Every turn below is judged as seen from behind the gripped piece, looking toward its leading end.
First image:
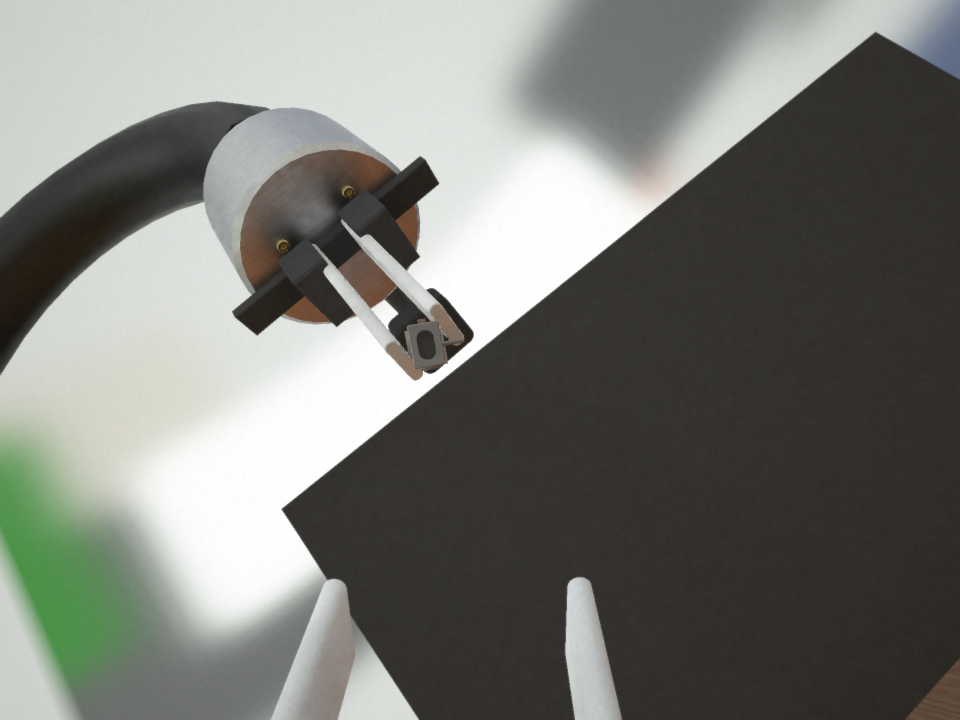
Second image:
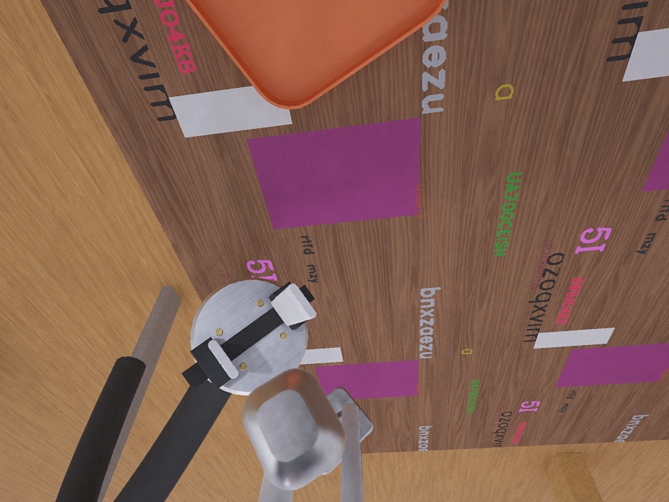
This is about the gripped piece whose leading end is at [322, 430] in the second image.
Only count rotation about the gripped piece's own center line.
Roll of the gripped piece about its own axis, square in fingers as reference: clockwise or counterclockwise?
counterclockwise
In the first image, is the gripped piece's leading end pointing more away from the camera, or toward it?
toward
